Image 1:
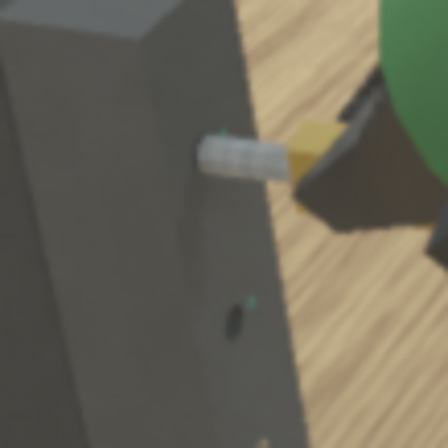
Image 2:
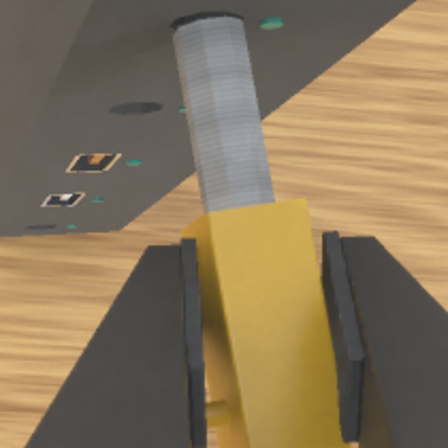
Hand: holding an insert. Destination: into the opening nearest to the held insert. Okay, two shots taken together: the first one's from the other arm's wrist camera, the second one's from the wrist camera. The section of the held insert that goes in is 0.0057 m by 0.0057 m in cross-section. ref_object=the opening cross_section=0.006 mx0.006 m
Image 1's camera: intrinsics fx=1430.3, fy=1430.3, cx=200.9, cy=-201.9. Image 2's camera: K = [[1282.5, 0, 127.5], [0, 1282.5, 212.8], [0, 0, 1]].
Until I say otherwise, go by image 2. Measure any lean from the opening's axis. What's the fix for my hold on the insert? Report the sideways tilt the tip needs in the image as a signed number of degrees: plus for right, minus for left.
5°
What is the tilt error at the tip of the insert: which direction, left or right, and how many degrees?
Left, 5°
